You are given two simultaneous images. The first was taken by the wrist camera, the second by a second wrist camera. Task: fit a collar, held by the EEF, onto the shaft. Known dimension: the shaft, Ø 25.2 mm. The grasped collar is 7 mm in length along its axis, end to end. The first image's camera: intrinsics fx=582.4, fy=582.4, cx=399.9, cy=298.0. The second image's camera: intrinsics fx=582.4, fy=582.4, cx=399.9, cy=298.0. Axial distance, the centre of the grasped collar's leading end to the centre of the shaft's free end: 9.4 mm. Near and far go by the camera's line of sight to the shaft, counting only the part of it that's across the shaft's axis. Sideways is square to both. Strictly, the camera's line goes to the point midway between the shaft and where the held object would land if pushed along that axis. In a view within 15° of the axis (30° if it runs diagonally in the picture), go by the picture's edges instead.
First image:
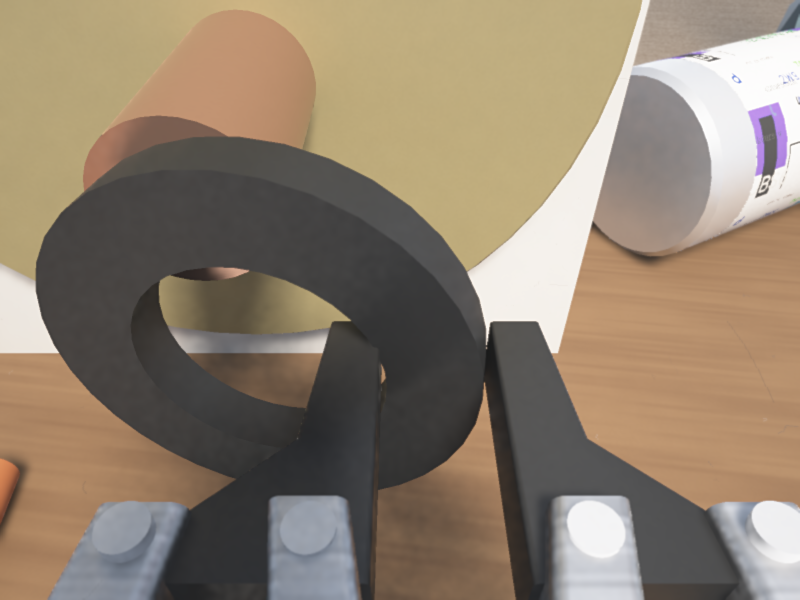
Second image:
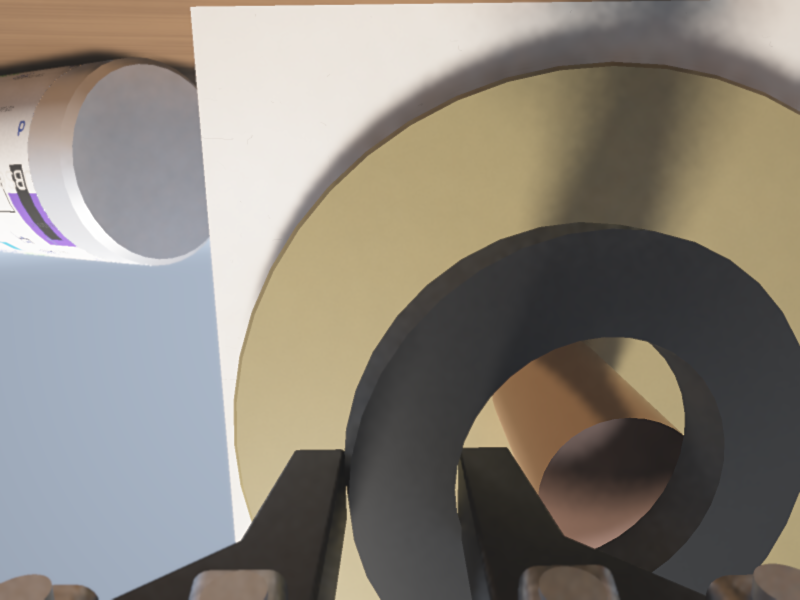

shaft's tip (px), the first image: (184, 207)
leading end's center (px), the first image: (277, 330)
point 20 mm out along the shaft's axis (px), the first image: (132, 310)
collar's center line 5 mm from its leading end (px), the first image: (264, 357)
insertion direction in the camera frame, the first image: [0.00, -0.66, 0.75]
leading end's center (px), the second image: (566, 444)
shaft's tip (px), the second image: (623, 497)
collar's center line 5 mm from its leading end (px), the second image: (584, 464)
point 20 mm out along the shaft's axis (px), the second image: (690, 595)
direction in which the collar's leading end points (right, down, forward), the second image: [-0.17, -0.22, 0.96]
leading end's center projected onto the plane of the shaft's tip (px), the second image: (547, 413)
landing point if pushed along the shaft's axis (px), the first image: (287, 284)

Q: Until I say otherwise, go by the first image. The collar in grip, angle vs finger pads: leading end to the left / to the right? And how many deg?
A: 9.3° right

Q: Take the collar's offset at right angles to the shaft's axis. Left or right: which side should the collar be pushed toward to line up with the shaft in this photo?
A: left

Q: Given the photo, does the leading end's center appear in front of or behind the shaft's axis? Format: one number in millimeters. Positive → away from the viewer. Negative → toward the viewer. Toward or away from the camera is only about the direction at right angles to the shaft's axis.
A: 7.2

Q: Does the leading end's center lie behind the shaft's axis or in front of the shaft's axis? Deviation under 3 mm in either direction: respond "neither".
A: behind

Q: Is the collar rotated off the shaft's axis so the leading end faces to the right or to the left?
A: right

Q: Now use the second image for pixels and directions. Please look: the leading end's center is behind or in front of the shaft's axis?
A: in front

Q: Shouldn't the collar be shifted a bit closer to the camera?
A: No
